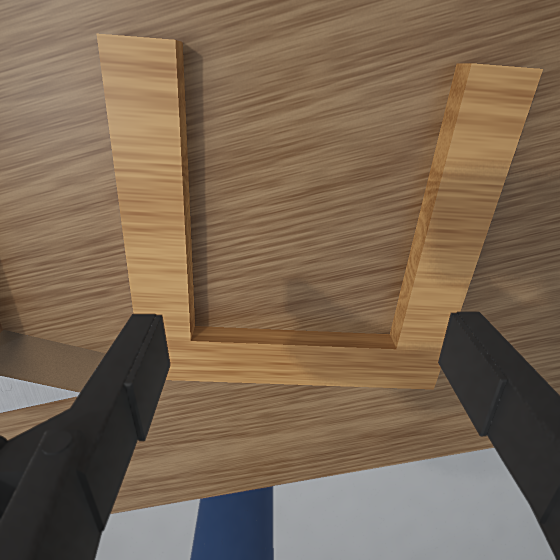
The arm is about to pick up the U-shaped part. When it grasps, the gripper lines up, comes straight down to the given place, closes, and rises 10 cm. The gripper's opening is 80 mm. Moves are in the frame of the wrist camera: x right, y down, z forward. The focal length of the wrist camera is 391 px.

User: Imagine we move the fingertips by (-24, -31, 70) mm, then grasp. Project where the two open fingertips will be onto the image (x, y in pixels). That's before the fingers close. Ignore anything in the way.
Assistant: (159, 249) and (330, 248)

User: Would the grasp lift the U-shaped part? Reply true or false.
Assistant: false
